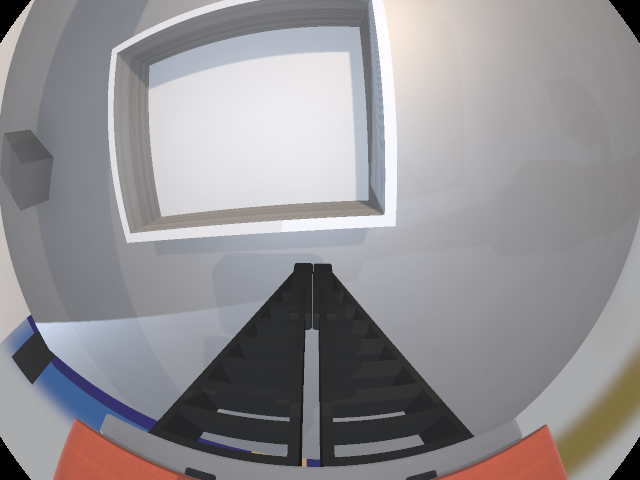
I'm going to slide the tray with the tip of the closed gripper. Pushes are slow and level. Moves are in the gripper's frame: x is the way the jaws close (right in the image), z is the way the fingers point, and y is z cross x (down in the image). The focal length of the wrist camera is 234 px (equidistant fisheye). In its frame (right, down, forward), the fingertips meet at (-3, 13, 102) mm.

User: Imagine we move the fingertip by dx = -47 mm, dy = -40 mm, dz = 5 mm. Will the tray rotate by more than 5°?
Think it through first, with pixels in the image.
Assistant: The push goes from (313, 270) to (201, 180).
In the image, it goes mostly left.
The center of mass is at (239, 113).
The push's line passes below the center of mass.
Pushing left, below the center of mass, turns it clockwise.
Answer: Yes.

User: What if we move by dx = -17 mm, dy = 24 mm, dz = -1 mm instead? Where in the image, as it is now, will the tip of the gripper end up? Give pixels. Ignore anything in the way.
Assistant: (278, 309)

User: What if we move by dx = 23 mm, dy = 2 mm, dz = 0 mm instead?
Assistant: (364, 274)

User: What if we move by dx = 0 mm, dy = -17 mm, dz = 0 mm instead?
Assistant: (313, 235)

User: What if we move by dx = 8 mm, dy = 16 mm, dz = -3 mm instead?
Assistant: (328, 300)
